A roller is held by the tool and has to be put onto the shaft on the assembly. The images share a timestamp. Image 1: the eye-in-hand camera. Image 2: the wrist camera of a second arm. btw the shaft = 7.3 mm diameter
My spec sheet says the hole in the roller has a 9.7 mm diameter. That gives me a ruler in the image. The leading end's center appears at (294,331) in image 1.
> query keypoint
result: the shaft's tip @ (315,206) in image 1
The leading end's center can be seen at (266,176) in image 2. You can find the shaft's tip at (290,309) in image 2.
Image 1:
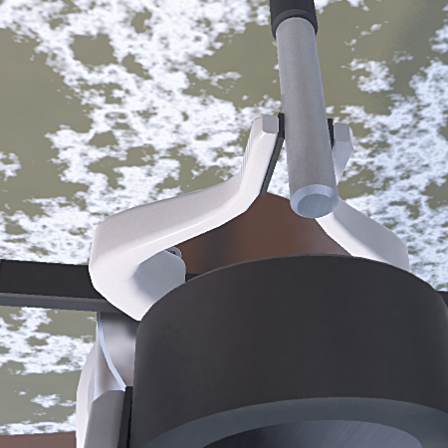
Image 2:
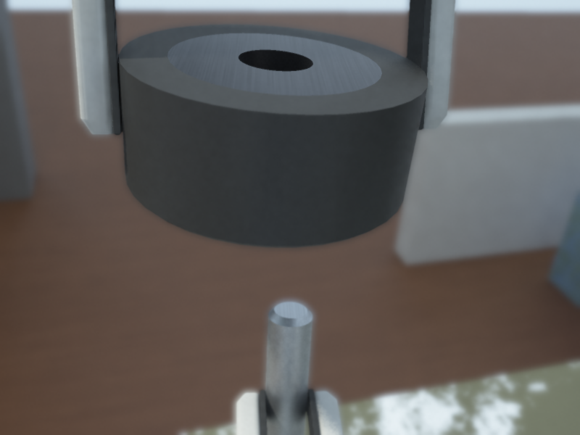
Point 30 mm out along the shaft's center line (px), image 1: (335,385)
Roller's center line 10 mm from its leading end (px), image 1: (299,407)
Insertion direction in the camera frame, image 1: [-0.10, -0.68, 0.73]
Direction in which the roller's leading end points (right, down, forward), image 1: [-0.09, -0.78, 0.62]
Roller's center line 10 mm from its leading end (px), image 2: (271,110)
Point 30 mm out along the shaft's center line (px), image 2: (301,123)
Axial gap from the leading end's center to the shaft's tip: 22.2 mm
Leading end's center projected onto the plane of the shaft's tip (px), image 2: (262,310)
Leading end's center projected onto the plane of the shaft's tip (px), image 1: (284,205)
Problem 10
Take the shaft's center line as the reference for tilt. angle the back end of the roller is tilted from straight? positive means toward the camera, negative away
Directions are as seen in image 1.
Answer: -8°
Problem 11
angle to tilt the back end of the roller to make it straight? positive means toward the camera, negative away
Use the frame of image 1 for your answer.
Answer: +8°
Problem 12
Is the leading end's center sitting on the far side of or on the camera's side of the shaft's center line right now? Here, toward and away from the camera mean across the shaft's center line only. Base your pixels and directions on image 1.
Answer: Camera's side
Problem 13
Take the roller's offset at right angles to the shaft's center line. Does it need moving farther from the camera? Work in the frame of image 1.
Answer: Yes.
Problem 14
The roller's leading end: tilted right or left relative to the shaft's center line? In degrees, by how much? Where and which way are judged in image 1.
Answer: 1° right
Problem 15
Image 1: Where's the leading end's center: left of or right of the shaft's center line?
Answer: Left
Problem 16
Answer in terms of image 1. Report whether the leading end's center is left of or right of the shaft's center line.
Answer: Left
